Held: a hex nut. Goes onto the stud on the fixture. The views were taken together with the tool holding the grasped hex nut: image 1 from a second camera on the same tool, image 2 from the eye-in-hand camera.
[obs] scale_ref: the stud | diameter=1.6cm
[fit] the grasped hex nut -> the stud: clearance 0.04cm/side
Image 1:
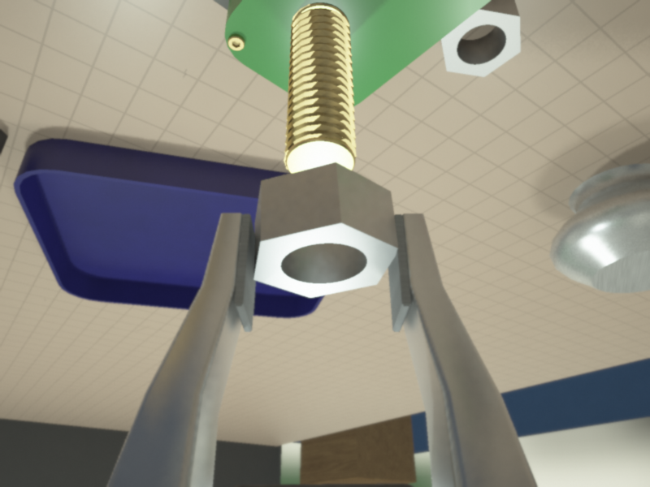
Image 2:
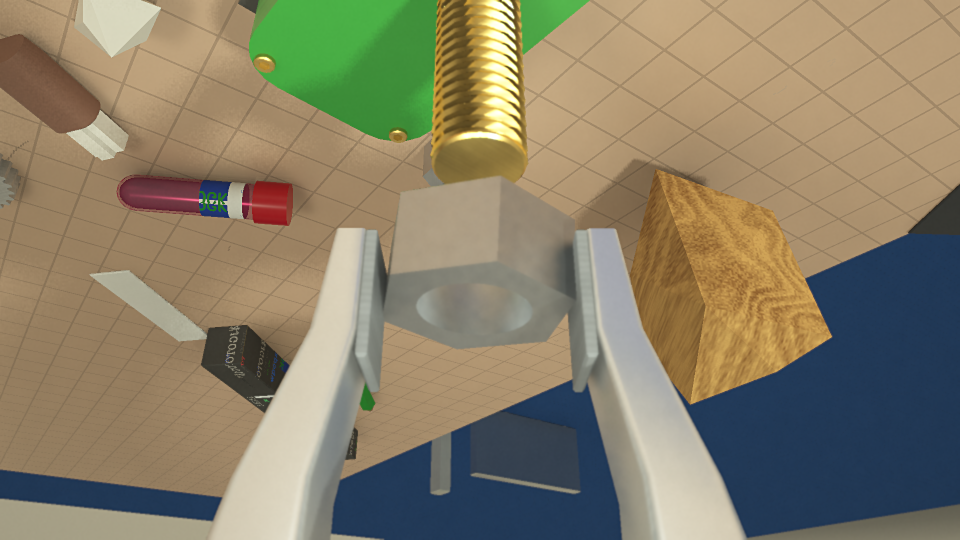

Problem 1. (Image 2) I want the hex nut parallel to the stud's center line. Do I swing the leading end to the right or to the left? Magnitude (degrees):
3 degrees left
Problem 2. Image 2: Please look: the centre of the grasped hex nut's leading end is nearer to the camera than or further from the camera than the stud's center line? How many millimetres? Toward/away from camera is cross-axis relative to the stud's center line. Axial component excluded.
0.8 mm further
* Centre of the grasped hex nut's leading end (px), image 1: (320, 206)
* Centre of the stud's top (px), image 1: (320, 163)
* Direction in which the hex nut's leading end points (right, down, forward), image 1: [-0.06, -0.86, 0.51]
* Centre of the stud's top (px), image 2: (479, 166)
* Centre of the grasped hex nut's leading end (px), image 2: (479, 231)
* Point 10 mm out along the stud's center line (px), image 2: (479, 218)
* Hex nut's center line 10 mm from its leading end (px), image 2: (475, 288)
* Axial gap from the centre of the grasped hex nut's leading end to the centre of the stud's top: 11.8 mm
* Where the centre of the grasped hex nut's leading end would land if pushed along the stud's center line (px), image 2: (479, 169)
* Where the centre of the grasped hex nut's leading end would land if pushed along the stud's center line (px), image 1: (320, 161)
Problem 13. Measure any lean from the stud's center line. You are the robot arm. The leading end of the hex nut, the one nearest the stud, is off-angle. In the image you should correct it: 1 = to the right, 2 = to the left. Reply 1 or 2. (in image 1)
1
